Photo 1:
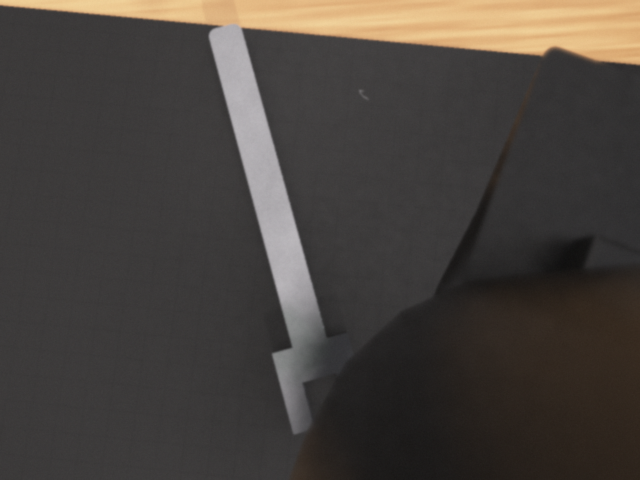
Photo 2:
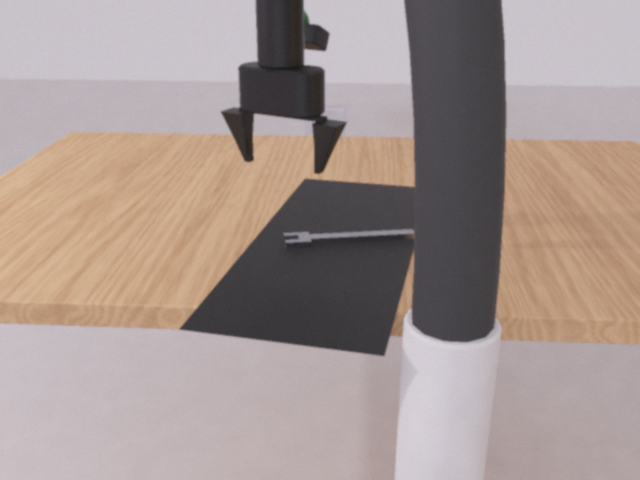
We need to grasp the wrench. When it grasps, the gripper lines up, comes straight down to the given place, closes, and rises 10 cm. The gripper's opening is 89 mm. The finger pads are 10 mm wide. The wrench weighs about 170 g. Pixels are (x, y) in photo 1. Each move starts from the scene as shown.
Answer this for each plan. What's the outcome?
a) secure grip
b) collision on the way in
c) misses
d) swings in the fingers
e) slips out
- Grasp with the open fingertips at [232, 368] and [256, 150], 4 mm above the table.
b
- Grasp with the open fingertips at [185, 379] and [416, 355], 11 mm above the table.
c
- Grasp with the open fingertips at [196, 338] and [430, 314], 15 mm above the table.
c
